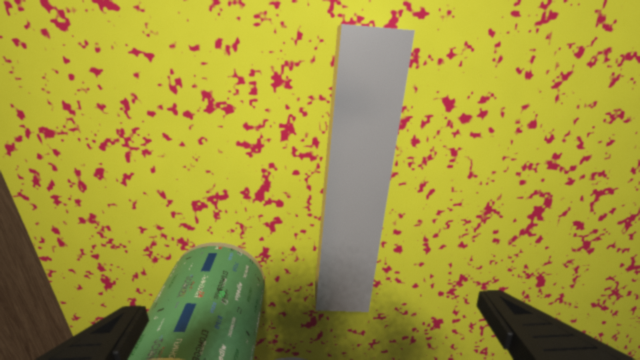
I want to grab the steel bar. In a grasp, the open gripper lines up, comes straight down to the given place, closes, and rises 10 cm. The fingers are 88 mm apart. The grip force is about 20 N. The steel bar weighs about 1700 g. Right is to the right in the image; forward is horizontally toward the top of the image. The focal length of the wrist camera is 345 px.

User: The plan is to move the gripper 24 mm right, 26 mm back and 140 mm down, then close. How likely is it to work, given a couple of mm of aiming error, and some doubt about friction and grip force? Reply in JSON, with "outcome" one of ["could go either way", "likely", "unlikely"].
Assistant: {"outcome": "could go either way"}
